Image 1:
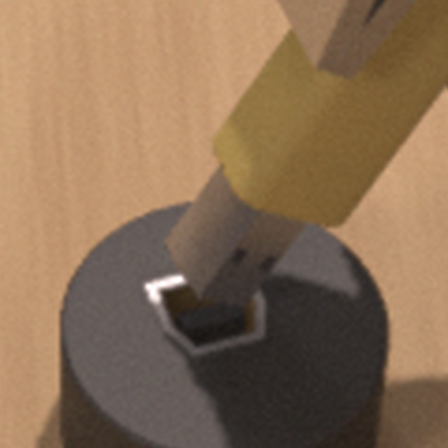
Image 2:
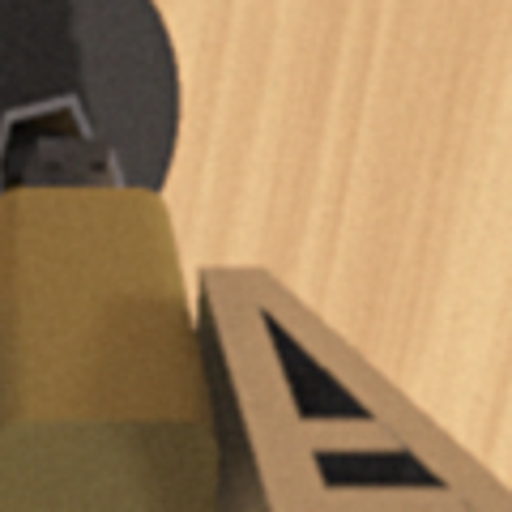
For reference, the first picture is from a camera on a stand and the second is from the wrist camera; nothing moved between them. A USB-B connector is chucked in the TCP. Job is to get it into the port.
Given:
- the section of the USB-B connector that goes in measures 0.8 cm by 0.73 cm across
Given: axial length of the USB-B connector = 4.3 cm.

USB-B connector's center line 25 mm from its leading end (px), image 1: (350, 82)

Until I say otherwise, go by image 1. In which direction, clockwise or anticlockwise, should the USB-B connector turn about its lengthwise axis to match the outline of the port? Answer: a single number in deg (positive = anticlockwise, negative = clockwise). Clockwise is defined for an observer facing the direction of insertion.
2.7

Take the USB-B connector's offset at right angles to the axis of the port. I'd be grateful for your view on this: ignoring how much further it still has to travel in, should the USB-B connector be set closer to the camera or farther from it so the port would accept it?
closer
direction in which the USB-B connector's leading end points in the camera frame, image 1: [-0.52, 0.73, 0.44]

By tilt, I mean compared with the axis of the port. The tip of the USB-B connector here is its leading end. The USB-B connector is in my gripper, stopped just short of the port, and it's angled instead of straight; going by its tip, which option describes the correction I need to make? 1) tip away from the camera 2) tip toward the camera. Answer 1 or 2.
1

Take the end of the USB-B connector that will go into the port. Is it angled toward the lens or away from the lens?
Toward the lens
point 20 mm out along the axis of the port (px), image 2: (198, 219)
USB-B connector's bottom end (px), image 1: (208, 277)
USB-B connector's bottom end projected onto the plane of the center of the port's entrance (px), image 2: (45, 168)
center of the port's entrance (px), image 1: (211, 309)
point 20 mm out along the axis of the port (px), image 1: (220, 175)

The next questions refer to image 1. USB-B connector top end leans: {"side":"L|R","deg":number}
{"side":"R","deg":28.5}

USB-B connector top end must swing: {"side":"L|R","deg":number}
{"side":"L","deg":28.5}
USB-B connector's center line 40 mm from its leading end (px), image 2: (99, 459)
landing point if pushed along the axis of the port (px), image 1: (207, 301)
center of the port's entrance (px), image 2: (43, 158)
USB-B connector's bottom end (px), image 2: (72, 179)

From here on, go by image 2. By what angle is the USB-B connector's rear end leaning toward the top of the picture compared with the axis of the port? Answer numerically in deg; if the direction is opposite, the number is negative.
-21.6
